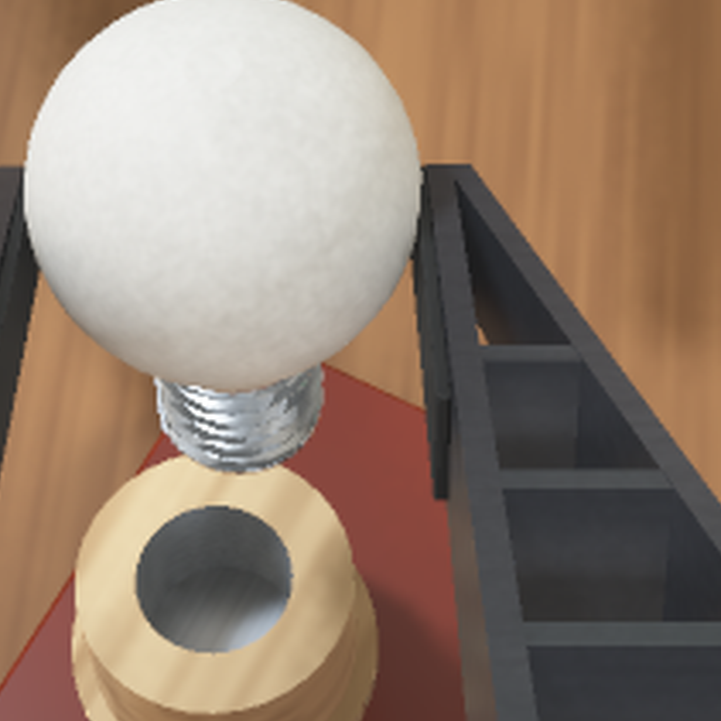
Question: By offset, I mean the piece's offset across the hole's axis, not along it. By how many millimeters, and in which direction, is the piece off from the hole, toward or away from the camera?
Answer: 5.0 mm away from the camera
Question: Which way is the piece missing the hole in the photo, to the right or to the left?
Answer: It's missing it to the right.
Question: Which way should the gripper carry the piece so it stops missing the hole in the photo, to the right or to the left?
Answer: It should carry it to the left.
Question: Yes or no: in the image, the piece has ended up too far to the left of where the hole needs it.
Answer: No
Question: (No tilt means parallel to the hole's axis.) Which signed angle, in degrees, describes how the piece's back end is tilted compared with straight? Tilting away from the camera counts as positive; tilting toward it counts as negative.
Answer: +2.8°
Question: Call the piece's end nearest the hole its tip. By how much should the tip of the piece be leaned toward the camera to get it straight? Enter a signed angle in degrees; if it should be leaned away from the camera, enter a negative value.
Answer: -2.8°
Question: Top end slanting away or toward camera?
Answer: away
